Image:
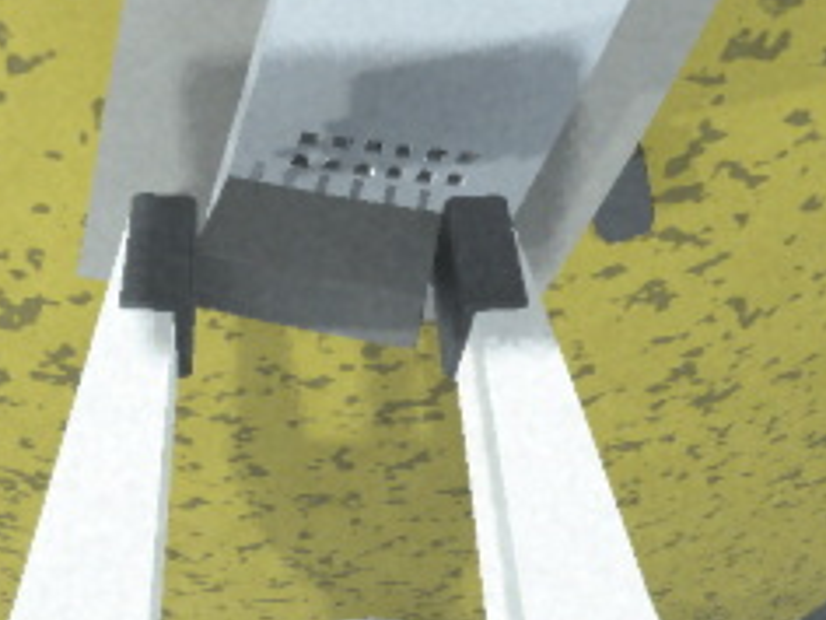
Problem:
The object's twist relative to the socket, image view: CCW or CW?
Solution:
CCW
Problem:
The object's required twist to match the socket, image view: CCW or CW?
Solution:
CW
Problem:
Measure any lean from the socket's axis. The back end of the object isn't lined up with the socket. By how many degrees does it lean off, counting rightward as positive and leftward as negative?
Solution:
-13°
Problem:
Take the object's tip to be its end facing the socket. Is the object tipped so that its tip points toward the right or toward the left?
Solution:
Its tip points toward the right.
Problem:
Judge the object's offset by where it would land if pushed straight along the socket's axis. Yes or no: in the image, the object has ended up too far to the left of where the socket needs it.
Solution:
Yes
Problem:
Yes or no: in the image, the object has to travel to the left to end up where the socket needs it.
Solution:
No
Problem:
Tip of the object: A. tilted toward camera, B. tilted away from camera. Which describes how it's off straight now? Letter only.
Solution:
B
